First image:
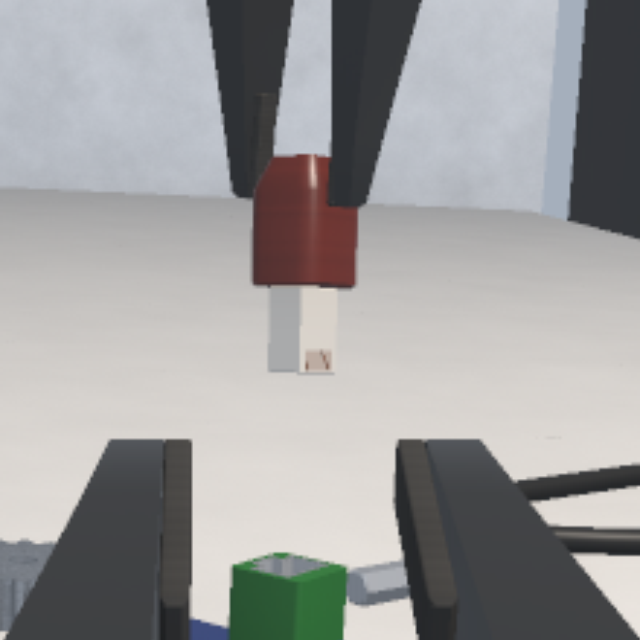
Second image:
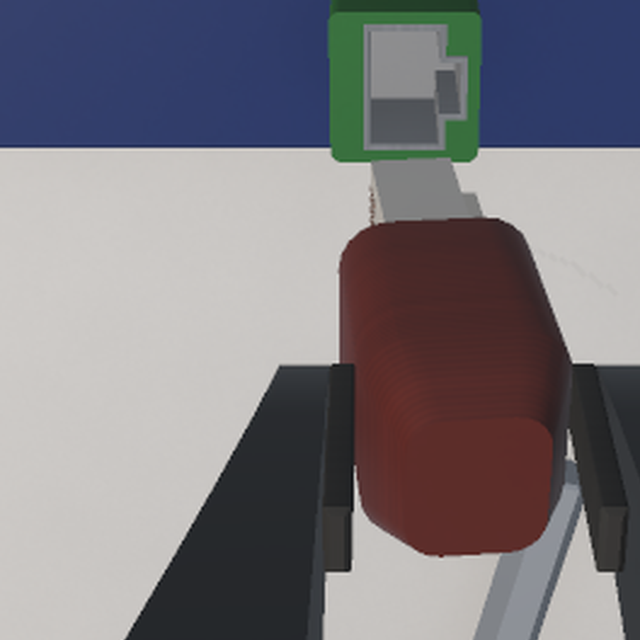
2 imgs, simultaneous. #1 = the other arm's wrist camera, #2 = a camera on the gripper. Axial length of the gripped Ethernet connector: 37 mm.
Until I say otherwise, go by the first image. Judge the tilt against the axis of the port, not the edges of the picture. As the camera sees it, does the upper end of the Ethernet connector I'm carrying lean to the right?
No

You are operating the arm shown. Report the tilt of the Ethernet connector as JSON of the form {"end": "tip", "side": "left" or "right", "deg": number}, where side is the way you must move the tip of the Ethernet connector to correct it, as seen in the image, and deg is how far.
{"end": "tip", "side": "left", "deg": 2}

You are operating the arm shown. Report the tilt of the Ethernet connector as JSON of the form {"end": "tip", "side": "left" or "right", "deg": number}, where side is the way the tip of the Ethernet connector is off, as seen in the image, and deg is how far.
{"end": "tip", "side": "right", "deg": 2}

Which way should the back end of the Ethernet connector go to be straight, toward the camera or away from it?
Toward the camera, by 8°.
